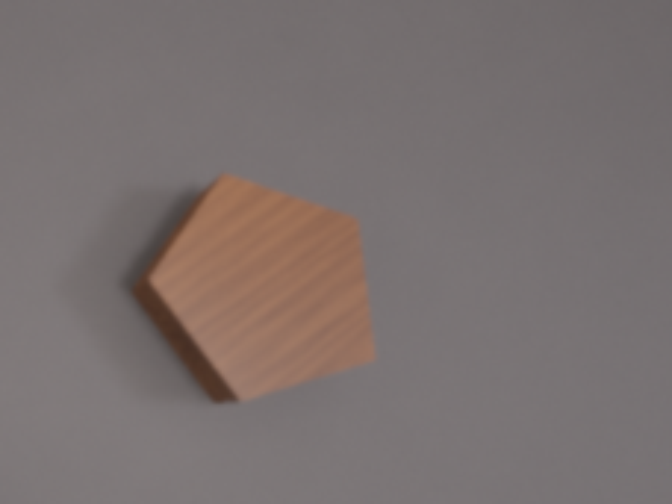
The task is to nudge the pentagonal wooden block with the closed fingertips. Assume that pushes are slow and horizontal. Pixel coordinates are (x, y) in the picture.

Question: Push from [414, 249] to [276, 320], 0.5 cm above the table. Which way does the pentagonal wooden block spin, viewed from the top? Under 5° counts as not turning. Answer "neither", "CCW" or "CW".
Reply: CW
